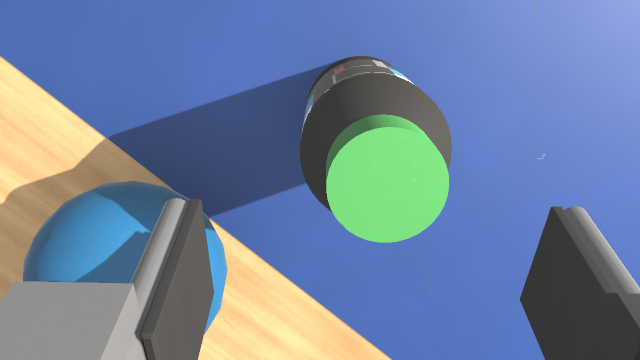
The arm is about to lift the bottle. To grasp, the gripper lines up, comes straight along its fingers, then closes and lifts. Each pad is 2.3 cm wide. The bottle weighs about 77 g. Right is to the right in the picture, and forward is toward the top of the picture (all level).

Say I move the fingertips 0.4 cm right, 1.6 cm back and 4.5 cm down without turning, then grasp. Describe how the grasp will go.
It slips out of the fingers as they lift.

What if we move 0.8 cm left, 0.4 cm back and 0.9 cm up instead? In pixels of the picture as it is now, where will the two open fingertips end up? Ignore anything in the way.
(152, 295) and (505, 302)

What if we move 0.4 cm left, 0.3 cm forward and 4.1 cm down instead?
(226, 167) and (456, 171)

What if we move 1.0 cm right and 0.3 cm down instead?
(265, 241) and (581, 247)

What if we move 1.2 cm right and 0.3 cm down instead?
(277, 240) and (592, 247)

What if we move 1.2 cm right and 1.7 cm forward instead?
(268, 159) and (613, 166)
